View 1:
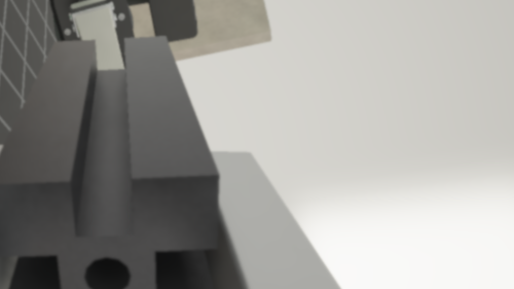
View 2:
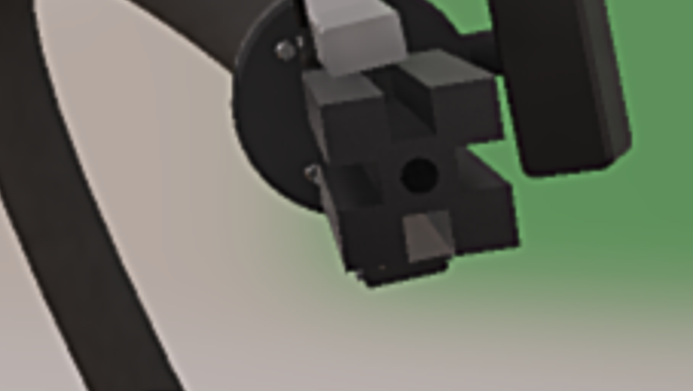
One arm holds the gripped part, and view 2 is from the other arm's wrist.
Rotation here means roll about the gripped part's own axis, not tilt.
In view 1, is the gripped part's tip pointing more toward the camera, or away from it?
away
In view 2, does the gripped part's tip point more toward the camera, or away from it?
toward
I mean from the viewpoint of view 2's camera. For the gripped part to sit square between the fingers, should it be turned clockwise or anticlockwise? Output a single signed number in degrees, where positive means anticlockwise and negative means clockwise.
4.6
